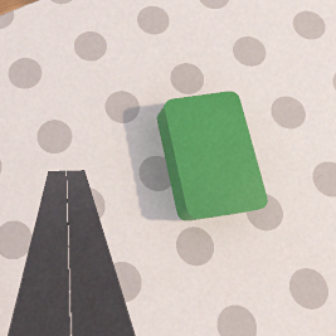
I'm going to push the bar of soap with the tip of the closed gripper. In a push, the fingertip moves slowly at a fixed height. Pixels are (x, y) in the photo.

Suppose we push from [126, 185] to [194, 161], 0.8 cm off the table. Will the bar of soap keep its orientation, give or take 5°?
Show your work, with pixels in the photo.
In the photo, it goes mostly right.
The center of mass is at [208, 156].
The push's line passes through the center of mass.
Pushing right, through the center of mass, slides it with almost no turn.
Answer: Yes.
